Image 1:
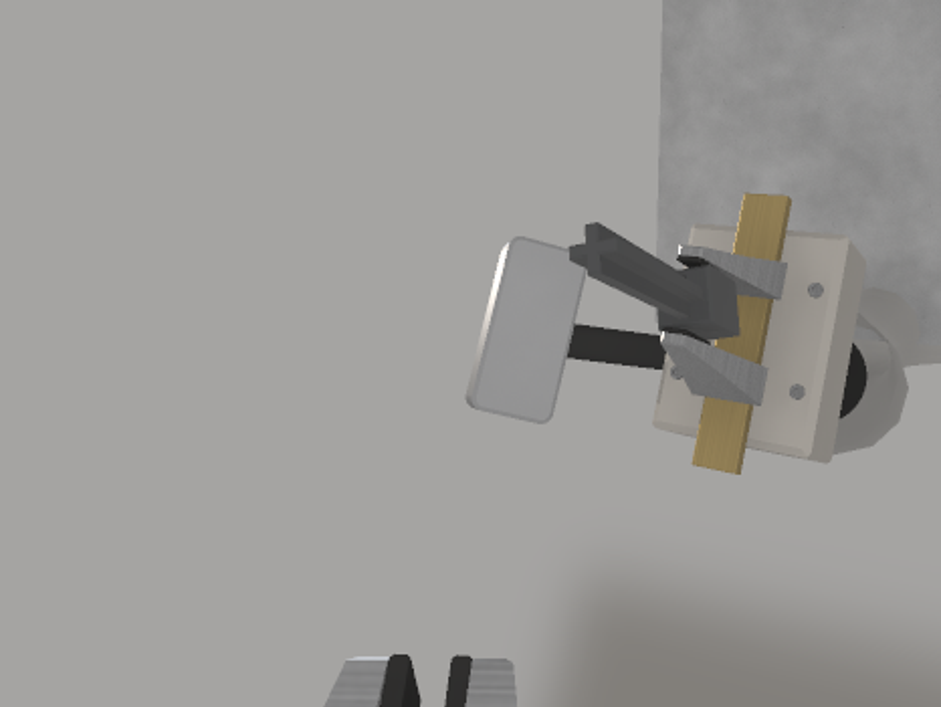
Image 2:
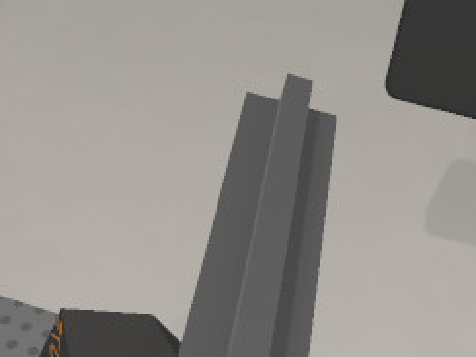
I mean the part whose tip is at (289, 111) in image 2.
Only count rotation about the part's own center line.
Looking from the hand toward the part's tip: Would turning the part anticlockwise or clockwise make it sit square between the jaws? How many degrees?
Anticlockwise, 16°
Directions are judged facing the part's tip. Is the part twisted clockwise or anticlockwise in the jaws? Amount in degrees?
Anticlockwise, 16°
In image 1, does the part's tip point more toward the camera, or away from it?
Toward
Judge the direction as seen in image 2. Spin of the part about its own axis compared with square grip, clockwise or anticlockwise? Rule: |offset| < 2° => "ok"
Clockwise
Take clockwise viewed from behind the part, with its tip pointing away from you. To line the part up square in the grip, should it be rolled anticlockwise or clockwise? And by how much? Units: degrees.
Anticlockwise, 16°
